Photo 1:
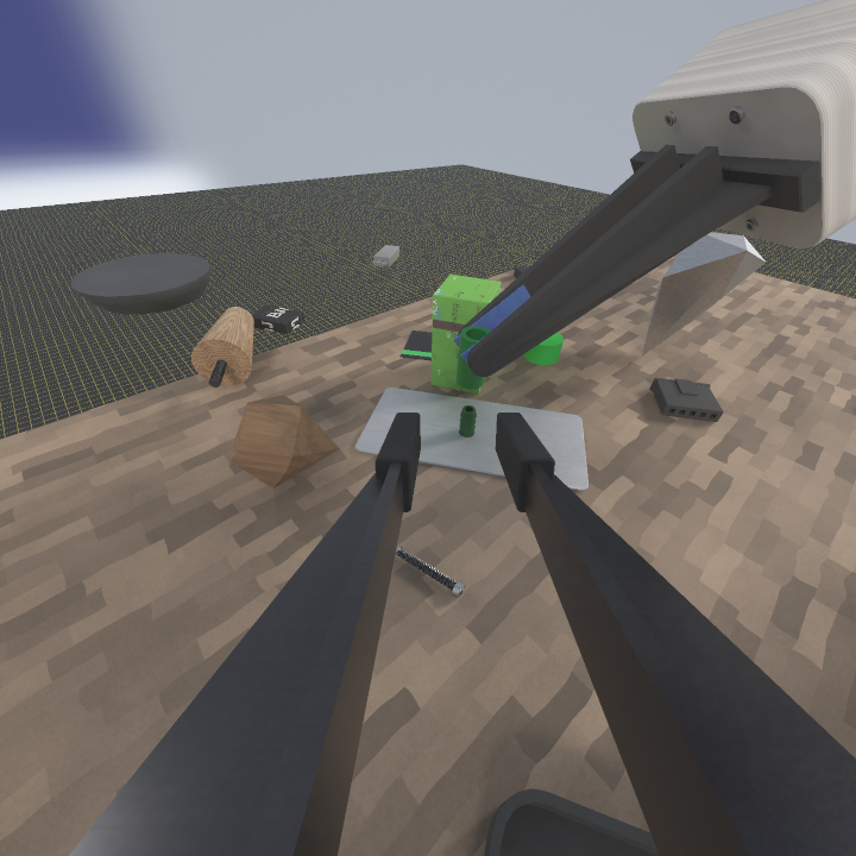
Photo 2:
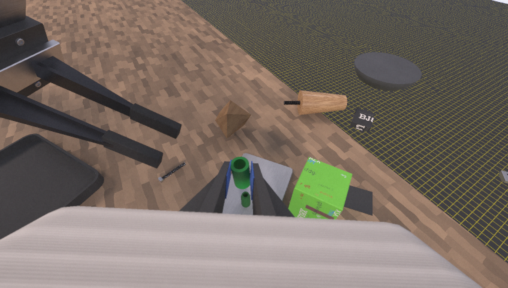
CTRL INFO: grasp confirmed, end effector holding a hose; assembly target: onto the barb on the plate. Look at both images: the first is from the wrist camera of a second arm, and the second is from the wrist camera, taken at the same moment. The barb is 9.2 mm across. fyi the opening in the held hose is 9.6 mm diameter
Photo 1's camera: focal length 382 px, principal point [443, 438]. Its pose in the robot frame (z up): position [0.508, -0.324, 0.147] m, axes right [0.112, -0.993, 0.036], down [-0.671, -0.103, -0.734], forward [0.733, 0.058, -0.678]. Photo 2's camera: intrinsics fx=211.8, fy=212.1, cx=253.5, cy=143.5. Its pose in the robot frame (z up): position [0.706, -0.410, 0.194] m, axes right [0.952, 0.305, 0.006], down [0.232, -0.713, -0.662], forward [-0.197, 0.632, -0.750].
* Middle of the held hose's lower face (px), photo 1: [470, 380]
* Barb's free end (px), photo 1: [469, 409]
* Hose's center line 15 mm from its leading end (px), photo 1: [473, 355]
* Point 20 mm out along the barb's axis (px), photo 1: [472, 378]
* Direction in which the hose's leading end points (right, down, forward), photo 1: [-0.07, 0.70, 0.72]
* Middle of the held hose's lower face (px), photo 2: [242, 181]
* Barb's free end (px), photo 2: [245, 194]
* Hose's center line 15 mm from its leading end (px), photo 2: [241, 172]
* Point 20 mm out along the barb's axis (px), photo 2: [244, 183]
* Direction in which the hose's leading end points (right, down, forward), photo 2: [0.05, 0.65, 0.76]
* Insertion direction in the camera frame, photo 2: [-0.01, 0.66, 0.75]
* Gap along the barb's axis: 19.9 mm
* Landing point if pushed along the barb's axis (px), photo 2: [243, 193]
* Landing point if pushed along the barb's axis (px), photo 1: [467, 411]
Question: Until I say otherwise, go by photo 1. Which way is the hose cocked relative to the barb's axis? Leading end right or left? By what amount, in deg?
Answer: 2° left
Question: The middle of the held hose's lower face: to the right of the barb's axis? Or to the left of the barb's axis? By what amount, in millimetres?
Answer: 1.0 mm left
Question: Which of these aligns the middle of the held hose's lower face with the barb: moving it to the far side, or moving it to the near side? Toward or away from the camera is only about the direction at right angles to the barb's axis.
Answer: Far side
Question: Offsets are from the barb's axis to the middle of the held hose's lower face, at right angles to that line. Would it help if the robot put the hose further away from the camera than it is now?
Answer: Yes
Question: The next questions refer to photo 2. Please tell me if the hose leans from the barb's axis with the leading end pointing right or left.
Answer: Right
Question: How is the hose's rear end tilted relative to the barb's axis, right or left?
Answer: Left
